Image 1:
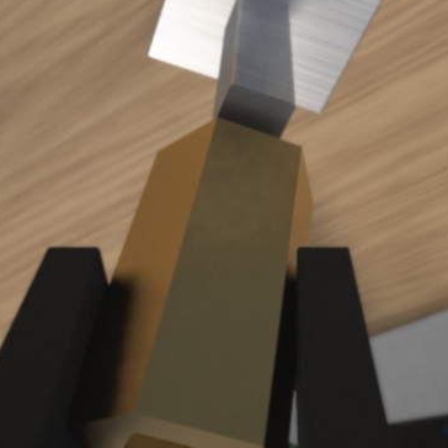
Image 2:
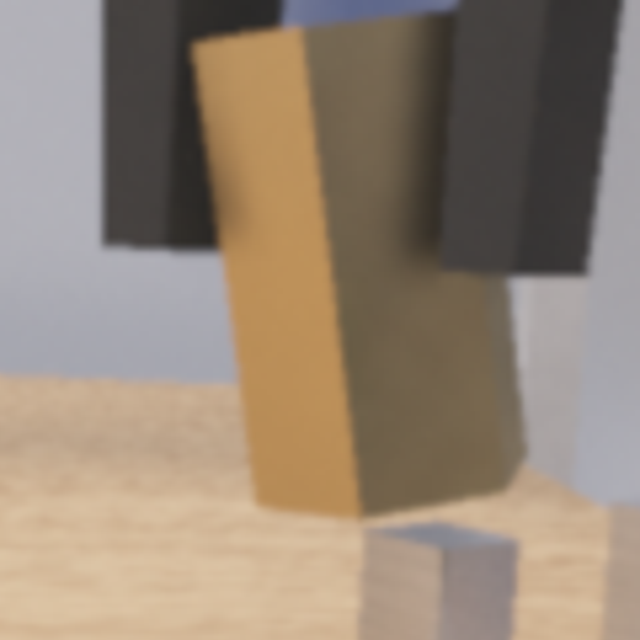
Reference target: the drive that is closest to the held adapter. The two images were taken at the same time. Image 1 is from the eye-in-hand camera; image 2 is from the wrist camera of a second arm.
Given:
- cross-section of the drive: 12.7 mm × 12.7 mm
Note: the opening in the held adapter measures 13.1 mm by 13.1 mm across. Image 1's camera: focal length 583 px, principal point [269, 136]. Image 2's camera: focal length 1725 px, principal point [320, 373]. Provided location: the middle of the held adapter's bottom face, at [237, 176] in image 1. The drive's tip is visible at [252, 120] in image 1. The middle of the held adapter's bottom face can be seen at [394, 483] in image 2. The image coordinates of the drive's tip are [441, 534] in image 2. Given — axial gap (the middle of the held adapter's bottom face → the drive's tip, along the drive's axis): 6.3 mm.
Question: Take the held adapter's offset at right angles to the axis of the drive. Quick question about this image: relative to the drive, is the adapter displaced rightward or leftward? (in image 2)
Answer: It's displaced leftward.
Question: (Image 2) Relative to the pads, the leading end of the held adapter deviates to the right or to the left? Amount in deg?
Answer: 7.5 degrees right
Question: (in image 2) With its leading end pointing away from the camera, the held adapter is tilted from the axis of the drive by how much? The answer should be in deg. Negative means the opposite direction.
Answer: 5.4
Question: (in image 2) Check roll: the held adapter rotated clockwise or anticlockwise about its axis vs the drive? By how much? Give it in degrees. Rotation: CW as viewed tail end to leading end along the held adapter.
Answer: 1.7 degrees anticlockwise
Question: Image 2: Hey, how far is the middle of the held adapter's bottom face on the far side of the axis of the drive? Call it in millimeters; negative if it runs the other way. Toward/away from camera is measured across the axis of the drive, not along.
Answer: -6.6
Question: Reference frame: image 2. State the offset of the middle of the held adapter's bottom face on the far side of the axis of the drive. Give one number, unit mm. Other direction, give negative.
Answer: -6.6
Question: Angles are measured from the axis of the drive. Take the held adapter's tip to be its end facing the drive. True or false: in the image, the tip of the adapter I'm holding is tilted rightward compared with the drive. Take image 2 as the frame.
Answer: True
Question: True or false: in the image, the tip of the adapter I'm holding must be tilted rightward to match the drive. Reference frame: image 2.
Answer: False
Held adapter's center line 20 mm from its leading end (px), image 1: [216, 270]
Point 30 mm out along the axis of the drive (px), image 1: [247, 240]
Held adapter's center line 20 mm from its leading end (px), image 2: [372, 297]
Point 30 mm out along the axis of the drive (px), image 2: [460, 261]
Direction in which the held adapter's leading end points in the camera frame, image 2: [0.12, 0.98, 0.17]
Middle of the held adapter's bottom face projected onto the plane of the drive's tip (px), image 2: [390, 541]
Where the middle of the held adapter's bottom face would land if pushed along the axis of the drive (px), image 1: [238, 155]
